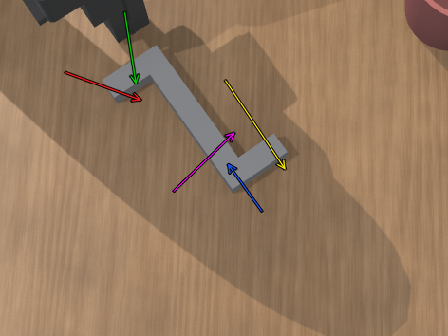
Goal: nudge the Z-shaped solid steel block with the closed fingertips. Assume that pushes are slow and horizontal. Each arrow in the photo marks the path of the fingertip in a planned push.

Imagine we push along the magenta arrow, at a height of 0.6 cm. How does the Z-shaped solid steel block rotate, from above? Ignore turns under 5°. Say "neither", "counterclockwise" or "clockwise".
counterclockwise
